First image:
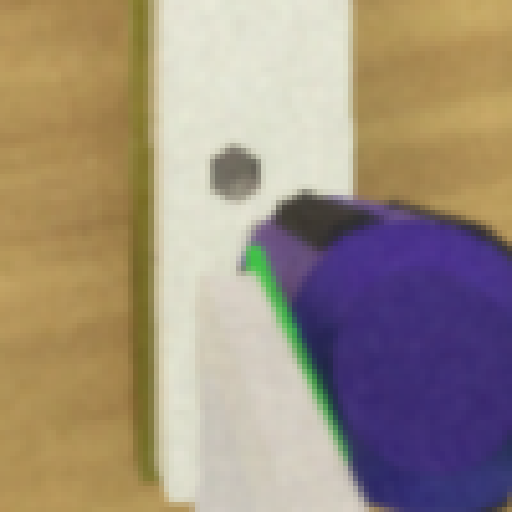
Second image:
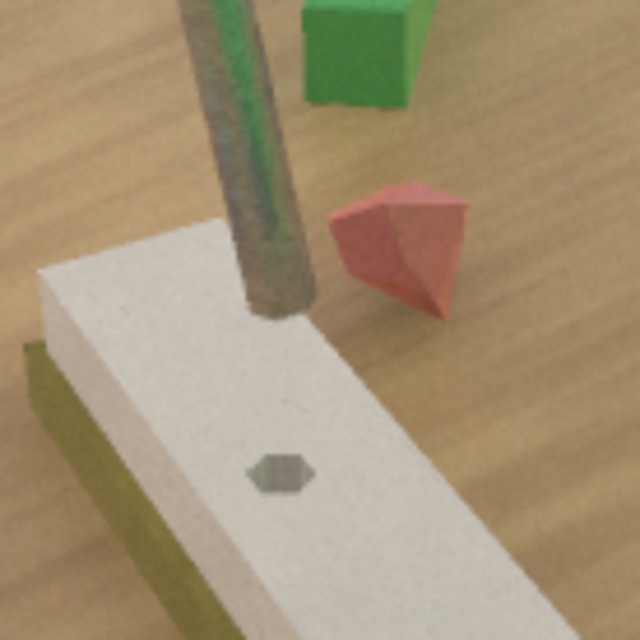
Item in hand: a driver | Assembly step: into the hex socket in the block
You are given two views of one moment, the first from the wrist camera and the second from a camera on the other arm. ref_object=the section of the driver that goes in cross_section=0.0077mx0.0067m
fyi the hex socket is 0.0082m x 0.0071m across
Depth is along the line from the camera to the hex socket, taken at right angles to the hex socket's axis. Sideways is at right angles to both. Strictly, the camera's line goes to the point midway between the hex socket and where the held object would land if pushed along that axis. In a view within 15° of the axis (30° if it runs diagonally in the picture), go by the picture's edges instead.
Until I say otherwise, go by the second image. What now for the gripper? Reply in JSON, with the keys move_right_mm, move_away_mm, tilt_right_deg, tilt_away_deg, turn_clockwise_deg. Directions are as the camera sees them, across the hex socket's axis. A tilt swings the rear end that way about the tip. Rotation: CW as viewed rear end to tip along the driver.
{"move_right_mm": -1.2, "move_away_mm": 2.5, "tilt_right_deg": 10, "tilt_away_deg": -10, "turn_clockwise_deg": 17}
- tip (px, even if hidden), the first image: x=266, y=248
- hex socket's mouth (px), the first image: x=235, y=174
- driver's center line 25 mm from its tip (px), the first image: x=281, y=260
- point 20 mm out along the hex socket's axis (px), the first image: x=258, y=214
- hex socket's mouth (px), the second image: x=281, y=474
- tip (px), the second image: x=285, y=307
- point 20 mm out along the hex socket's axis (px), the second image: x=275, y=332
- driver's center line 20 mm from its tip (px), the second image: x=246, y=139
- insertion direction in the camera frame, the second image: [0.05, 0.82, 0.57]
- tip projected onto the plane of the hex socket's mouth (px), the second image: x=292, y=487
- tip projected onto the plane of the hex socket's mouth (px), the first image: x=235, y=194
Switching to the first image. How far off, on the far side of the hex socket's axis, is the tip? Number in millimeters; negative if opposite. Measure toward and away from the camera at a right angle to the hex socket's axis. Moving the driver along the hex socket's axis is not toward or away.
2.4
